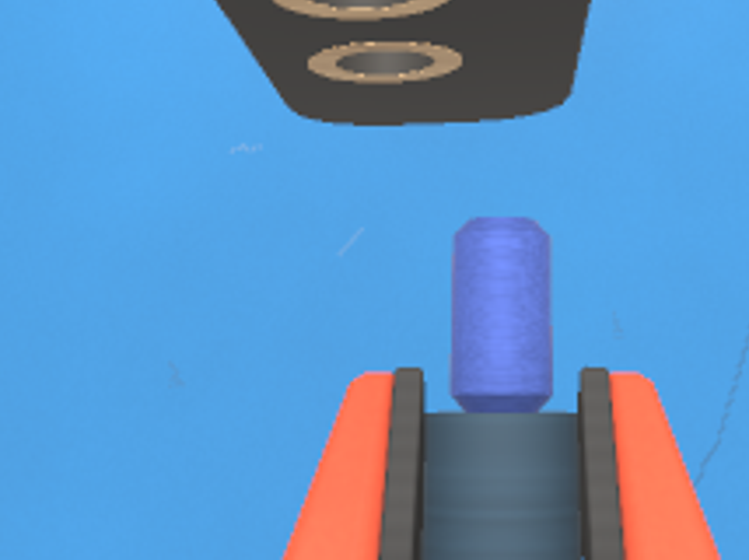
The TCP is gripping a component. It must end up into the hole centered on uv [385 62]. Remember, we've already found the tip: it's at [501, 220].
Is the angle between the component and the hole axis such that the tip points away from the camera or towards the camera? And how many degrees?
towards, 1°
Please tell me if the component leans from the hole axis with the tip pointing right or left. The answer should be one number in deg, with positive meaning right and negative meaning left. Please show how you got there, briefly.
Tip at [501, 220]
20 mm back along its center line: [501, 502]
If it were straight, that would be at [512, 502]
The difference has a component of 11.0 px left
At about 13.24 px/mm, that's 11.0 / 13.24 = 0.8 mm
Its tail end leans asin(0.8 / 20) = 2° that way, so its tip points right
Answer: 2
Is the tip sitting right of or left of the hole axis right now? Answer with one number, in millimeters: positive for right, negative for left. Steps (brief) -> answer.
Tip at [501, 220], hole at [385, 62]
Gap along the axis ≈ 12.7 mm
Pushed straight in, it lands at [495, 67]
Its miss has a component of 109.9 px right
Scale that way ≈ 11.52 px/mm
Offset = 109.9 / 11.52 = 9.5 mm
Answer: 9.5
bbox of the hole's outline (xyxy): [335, 49, 434, 75]
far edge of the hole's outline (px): [387, 75]
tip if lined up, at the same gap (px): [385, 220]
